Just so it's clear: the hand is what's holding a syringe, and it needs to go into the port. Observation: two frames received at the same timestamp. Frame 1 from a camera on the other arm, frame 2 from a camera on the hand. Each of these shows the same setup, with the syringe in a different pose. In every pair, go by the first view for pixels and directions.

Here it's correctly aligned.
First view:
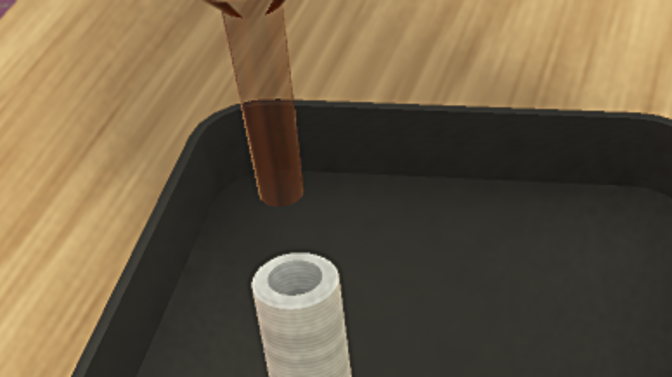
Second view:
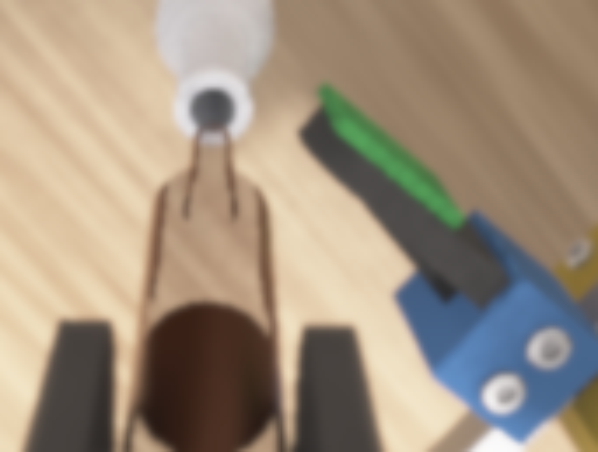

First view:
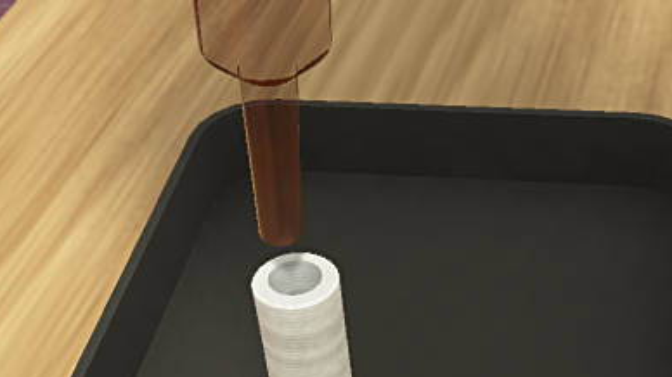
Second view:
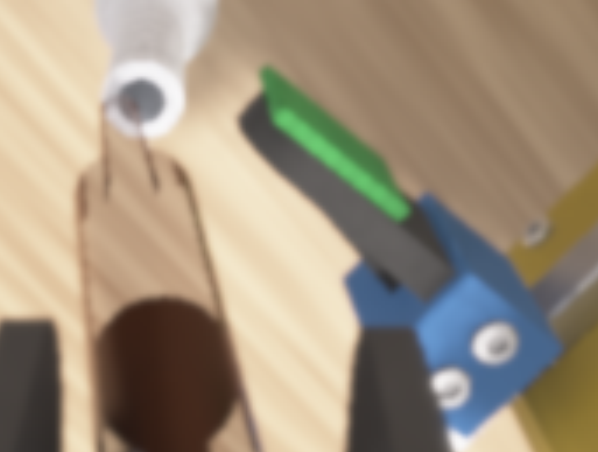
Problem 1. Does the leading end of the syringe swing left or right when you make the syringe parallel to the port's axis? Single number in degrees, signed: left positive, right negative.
-3.5
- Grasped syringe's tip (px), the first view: (280, 231)
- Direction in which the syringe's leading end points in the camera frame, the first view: [-0.03, 0.61, 0.79]

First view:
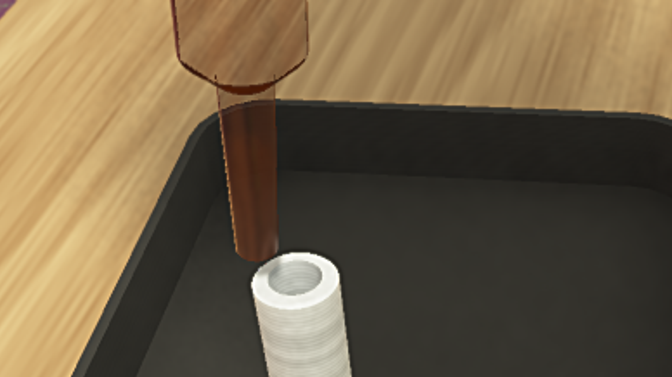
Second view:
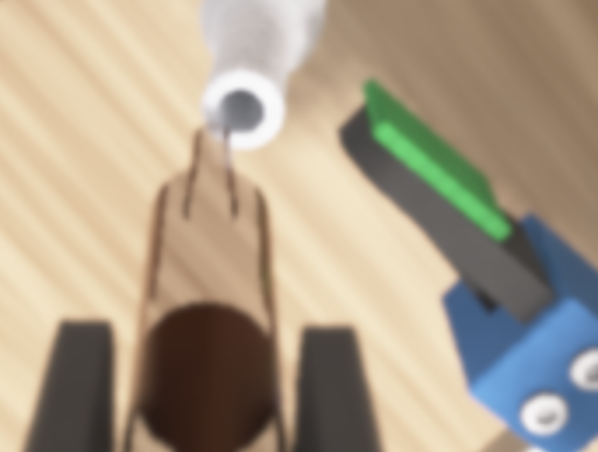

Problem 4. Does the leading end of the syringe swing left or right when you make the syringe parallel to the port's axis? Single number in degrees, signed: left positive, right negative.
-4.8
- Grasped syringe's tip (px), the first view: (257, 247)
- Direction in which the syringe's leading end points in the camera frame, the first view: [-0.04, 0.66, 0.75]

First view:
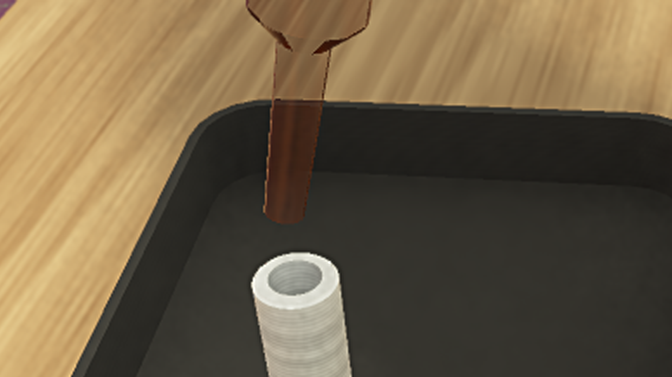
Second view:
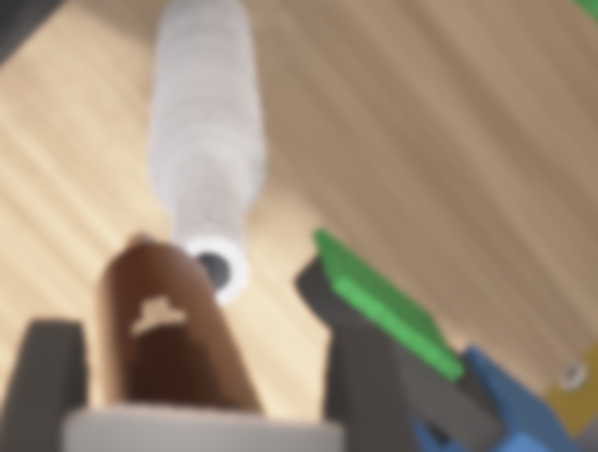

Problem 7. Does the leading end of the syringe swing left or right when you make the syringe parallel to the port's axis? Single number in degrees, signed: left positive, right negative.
-13.0
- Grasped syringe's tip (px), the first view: (284, 212)
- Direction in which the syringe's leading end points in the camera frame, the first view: [-0.17, 0.72, 0.68]

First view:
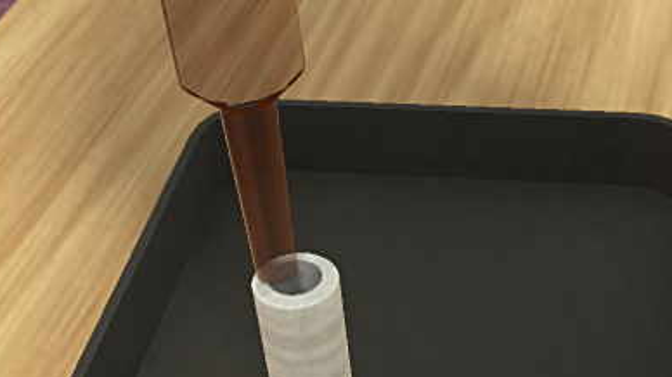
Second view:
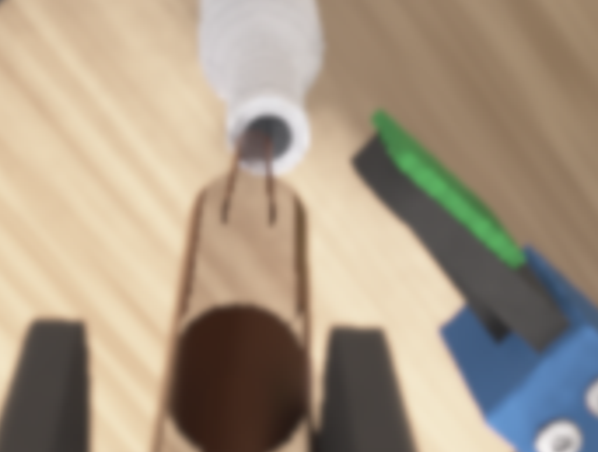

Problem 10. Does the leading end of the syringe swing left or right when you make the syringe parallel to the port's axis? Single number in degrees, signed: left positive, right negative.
+0.3
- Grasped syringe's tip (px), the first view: (277, 272)
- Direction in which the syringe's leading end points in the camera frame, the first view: [0.07, 0.72, 0.69]

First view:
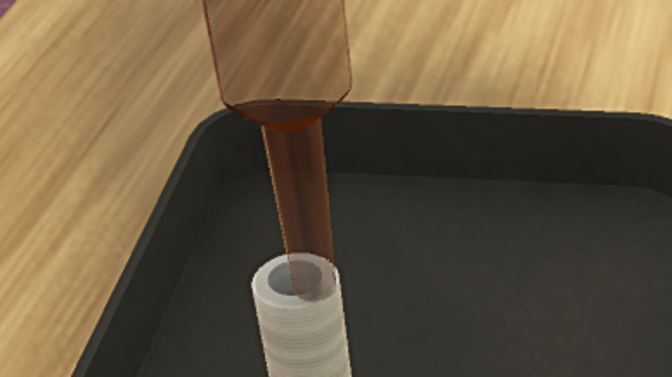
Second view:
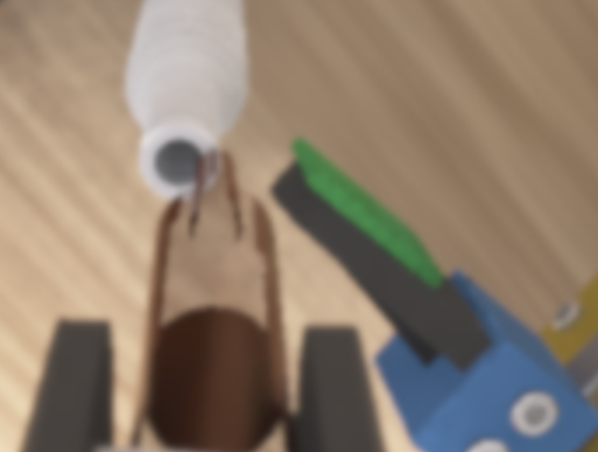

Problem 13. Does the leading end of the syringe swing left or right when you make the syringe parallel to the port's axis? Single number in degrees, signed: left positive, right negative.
0.0
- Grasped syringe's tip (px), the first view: (315, 287)
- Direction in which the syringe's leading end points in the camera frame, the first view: [0.05, 0.69, 0.72]
